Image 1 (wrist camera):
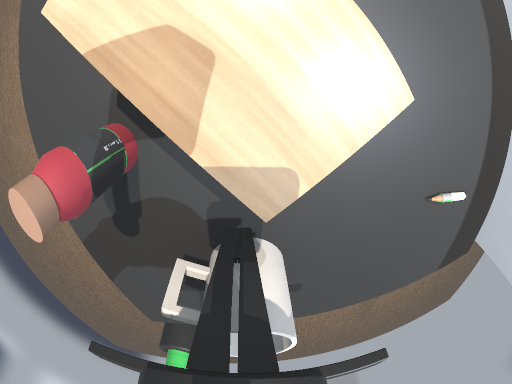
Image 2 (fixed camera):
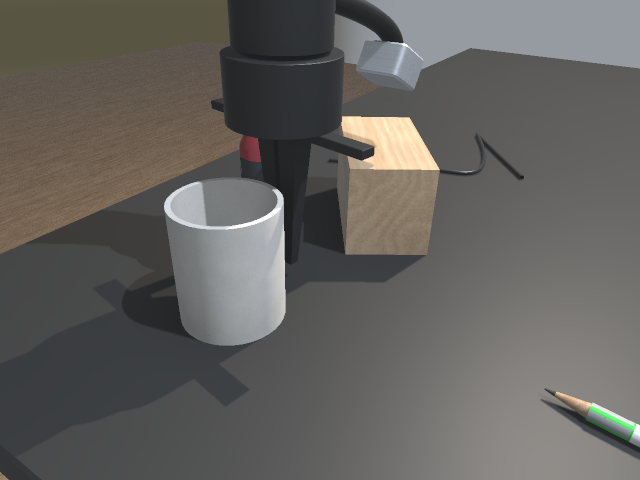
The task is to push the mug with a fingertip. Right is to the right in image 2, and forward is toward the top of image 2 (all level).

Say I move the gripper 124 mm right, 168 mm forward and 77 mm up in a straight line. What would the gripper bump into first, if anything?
The block
